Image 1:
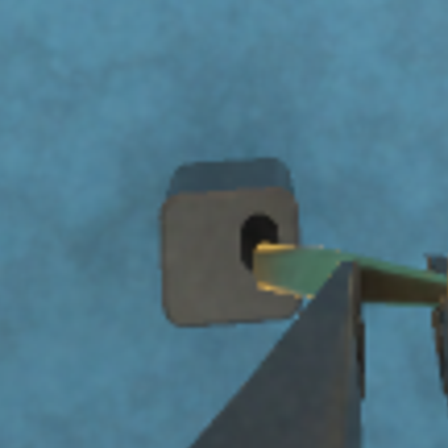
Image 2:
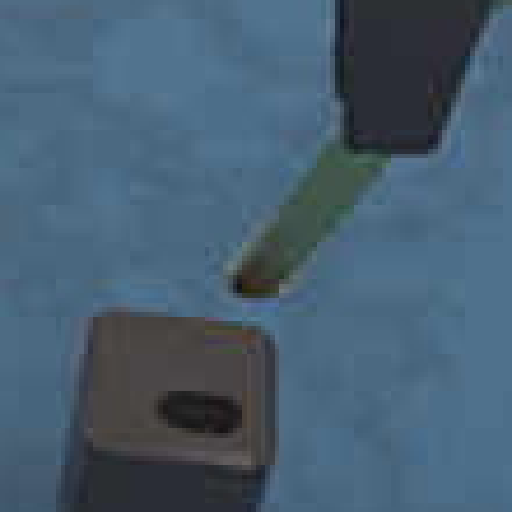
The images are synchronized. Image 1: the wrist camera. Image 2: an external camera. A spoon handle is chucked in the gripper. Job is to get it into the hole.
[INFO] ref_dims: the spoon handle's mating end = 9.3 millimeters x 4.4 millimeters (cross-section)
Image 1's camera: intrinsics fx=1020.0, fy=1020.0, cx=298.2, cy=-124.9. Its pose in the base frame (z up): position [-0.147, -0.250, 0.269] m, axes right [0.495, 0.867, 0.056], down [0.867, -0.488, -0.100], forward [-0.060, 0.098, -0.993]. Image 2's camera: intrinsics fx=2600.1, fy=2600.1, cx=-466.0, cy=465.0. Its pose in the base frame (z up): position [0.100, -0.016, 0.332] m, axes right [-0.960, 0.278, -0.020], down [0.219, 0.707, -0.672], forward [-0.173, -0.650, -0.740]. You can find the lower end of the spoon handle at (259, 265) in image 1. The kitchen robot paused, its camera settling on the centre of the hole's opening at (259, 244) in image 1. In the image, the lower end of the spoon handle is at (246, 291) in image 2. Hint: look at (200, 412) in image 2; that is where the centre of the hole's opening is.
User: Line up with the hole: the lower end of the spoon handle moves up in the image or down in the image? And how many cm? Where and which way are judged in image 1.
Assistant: Down, 0.3 cm
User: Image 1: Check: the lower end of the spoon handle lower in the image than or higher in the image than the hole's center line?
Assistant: Higher
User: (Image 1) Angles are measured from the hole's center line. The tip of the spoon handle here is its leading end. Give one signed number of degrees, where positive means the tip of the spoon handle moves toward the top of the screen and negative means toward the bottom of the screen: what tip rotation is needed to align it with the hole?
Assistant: 12
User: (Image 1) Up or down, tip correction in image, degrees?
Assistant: Up 12°
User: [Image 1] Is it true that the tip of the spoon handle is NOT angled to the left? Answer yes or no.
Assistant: no
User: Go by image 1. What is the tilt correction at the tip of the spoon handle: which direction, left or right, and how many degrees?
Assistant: Right, 18°
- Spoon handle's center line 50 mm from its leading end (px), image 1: (349, 278)
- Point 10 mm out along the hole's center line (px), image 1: (260, 254)
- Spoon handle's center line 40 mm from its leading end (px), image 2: (343, 173)
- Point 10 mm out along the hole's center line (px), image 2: (210, 371)
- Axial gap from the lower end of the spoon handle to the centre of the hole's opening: 2.8 cm
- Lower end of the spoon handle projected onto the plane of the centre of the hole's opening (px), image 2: (215, 411)
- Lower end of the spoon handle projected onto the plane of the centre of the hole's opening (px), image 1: (257, 233)
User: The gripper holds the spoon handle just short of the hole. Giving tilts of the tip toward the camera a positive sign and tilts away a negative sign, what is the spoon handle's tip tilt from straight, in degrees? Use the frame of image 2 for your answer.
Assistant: -17°
